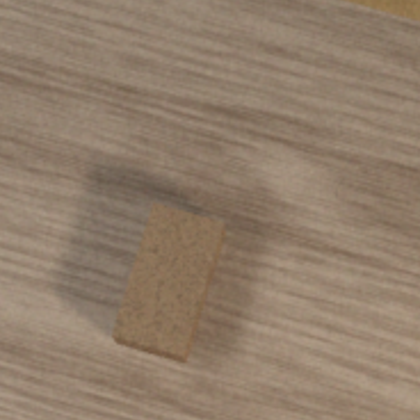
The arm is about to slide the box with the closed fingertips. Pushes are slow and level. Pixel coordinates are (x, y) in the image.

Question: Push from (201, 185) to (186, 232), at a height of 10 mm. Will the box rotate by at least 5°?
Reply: No
